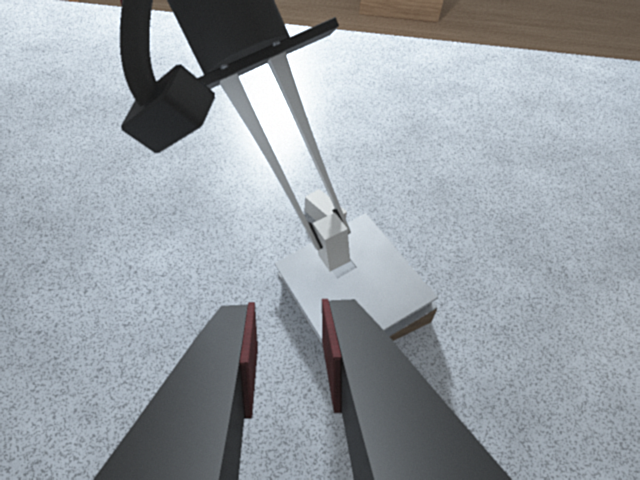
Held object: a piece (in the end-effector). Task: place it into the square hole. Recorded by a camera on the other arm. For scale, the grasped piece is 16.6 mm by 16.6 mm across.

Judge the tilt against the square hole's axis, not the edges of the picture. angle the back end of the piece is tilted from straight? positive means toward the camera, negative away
-2°
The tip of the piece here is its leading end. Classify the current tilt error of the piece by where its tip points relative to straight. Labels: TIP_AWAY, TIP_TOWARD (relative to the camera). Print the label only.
TIP_TOWARD
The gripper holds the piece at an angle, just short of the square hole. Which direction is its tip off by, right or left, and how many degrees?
Left, 2 degrees
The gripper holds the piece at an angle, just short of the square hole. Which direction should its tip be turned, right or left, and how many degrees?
Right, 2 degrees
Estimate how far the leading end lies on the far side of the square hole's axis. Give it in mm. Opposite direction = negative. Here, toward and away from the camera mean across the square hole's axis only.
-4.2
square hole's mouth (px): [341, 264]
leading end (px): [334, 258]
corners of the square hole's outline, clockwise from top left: [325, 262], [345, 251], [357, 267], [337, 278]
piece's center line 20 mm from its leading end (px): [332, 241]
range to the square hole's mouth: 34.5 cm
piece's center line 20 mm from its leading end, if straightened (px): [331, 242]
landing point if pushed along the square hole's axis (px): [336, 270]
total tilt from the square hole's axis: 3°
